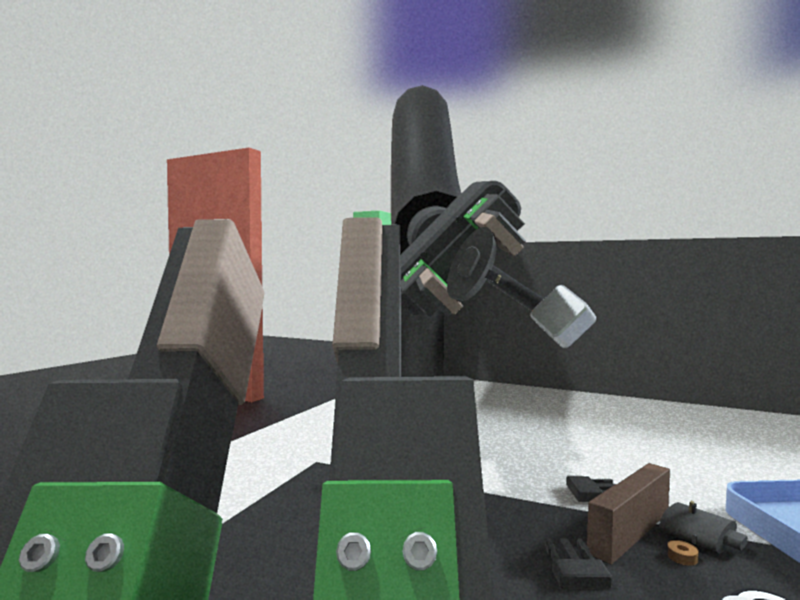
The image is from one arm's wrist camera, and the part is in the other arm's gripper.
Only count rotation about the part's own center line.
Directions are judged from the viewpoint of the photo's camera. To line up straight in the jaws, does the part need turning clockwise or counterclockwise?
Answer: clockwise
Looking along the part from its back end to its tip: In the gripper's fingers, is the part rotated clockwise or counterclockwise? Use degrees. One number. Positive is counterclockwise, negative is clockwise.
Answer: -19
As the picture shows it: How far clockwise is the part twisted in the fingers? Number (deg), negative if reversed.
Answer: -19
